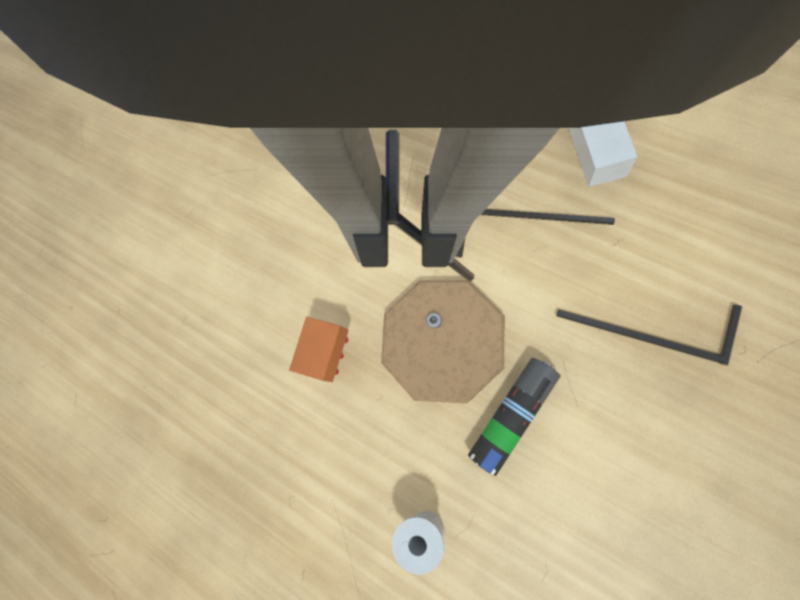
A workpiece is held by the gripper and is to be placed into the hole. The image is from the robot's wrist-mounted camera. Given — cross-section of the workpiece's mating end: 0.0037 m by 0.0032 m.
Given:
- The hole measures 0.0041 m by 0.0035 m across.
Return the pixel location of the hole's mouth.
(433, 319)

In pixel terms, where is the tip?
(470, 277)

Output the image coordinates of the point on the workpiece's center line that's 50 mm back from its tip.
(419, 237)

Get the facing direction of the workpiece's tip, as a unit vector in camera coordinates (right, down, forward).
[0.43, 0.18, 0.89]

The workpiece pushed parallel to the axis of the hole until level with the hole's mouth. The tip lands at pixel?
(474, 293)

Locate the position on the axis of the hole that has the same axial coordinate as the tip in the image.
(423, 307)

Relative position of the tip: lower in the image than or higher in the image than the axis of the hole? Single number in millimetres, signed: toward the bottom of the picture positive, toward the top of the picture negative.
-11.2

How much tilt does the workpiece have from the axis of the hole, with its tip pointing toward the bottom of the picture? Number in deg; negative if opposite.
-1

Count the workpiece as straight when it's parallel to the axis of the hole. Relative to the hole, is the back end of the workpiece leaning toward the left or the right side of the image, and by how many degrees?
Toward the left side, 13 degrees

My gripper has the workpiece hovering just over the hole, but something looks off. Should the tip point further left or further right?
Further left.

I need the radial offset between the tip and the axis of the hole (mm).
21.8 mm
